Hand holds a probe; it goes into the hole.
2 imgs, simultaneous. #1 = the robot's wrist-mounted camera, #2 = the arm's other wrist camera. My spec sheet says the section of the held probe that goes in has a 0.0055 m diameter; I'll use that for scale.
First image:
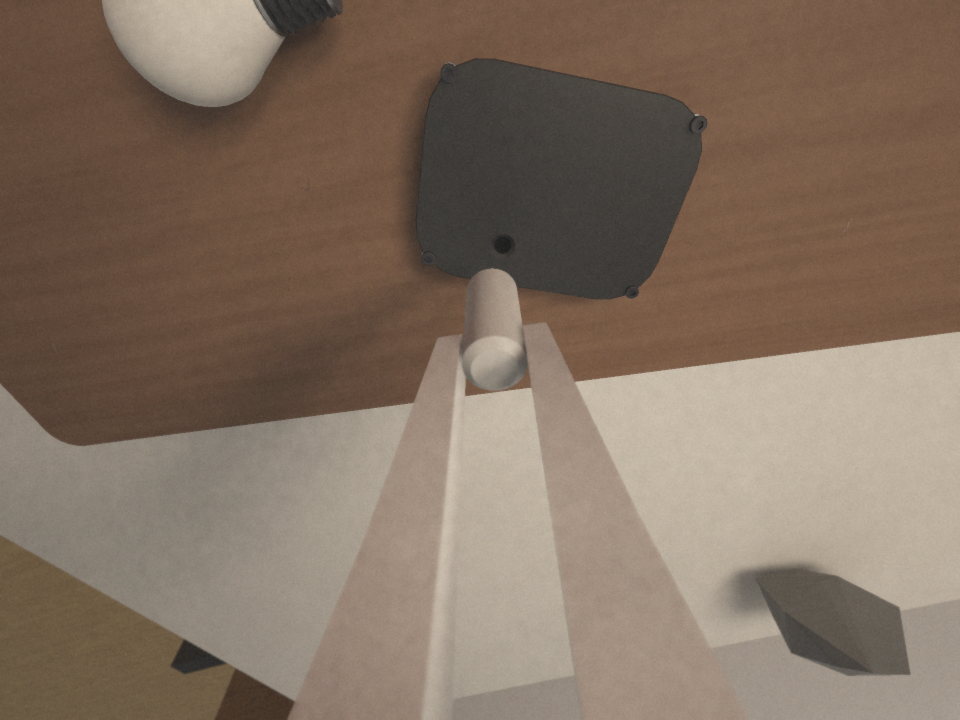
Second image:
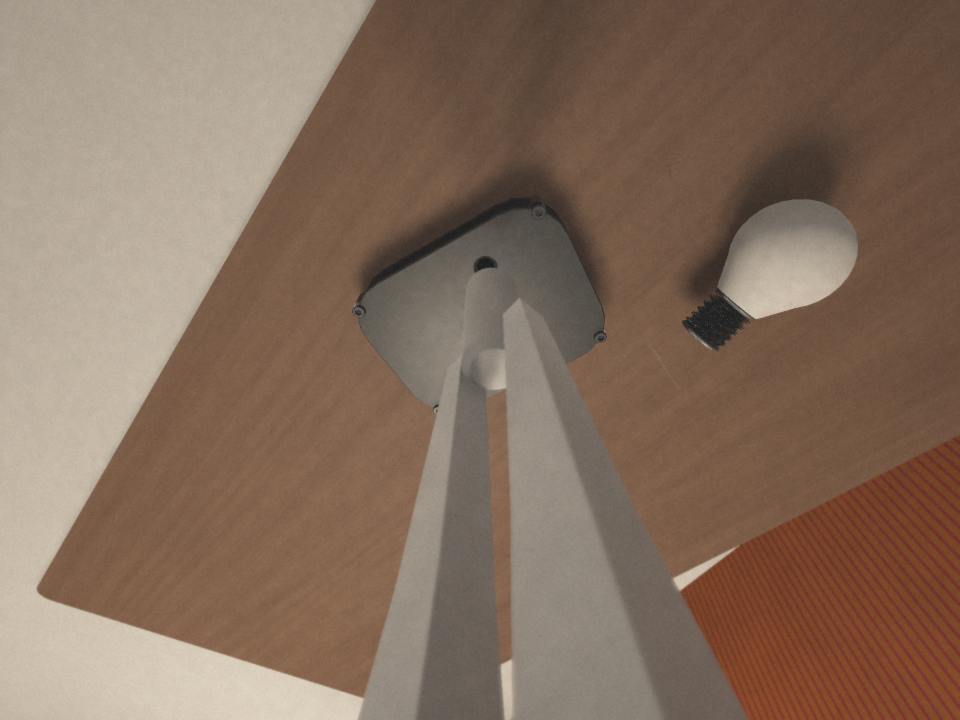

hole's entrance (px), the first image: [502, 246]
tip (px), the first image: [490, 269]
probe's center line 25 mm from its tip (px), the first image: [492, 305]
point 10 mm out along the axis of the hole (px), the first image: [503, 257]
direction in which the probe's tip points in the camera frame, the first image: [0.00, -0.55, 0.83]
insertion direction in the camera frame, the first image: [0.00, -0.55, 0.83]
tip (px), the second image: [490, 268]
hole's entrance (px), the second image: [485, 267]
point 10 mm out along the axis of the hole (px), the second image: [485, 279]
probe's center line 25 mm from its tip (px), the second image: [491, 304]
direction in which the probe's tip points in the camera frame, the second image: [0.00, -0.55, 0.83]
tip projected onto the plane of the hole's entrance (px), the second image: [489, 254]
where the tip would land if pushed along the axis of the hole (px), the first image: [490, 254]

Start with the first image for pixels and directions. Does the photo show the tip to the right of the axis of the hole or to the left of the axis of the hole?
left

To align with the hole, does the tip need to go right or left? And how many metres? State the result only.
0.0044 m right

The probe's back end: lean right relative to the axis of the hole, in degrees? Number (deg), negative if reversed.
0

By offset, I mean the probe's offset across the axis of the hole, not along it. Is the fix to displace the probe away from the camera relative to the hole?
No

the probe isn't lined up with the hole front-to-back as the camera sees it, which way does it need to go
forward, toward the camera

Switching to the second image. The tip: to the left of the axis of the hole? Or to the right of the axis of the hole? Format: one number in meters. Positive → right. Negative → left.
+0.0016
